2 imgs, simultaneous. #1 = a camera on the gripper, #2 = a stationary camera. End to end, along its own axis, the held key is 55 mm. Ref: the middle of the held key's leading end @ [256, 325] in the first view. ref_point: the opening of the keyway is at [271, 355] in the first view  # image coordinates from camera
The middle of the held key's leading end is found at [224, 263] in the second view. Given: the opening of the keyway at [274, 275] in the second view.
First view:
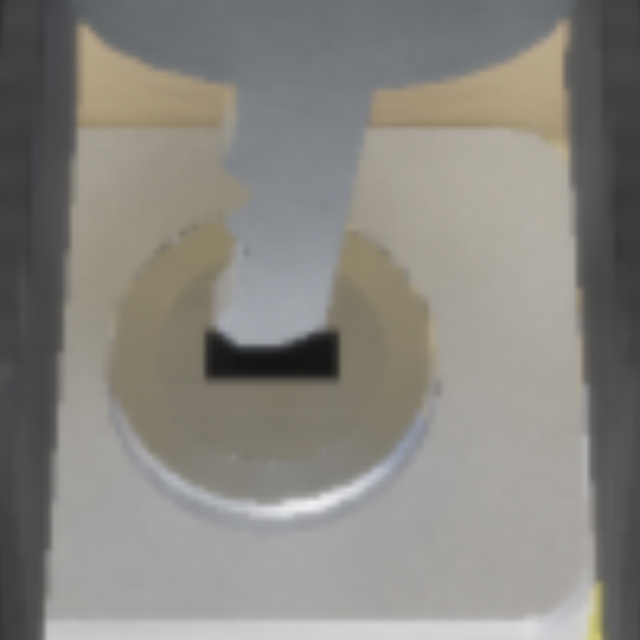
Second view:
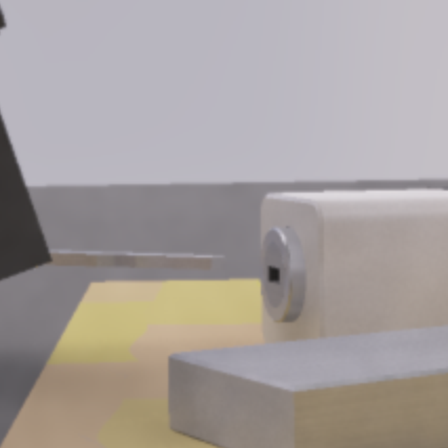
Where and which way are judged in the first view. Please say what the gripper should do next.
Tilt the held key's rear end 4 degrees left and 4 degrees away from the camera, pivoting on its tip. Move the held key 0.7 mm right and 2.7 mm away from the camera. Then guide it straight in.
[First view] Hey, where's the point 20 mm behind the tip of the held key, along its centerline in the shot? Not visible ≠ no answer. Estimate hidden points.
[282, 177]
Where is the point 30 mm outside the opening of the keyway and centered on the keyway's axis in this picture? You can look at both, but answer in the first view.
[264, 99]
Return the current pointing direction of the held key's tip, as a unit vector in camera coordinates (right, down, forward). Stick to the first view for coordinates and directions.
[-0.08, 0.43, 0.90]
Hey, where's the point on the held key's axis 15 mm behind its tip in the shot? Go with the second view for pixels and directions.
[143, 260]
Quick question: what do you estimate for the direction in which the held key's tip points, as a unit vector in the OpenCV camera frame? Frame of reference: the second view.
[0.95, 0.04, 0.32]
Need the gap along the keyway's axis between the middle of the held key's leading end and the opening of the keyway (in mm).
9.9
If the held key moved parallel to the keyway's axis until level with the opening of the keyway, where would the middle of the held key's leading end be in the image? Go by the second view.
[275, 261]
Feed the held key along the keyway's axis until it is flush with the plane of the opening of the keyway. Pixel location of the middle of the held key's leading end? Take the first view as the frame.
[259, 401]
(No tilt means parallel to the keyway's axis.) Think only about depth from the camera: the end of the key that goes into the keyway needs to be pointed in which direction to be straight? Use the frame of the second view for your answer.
Away from the camera
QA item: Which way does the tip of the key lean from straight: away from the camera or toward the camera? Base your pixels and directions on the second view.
The tip leans 4° toward the camera.
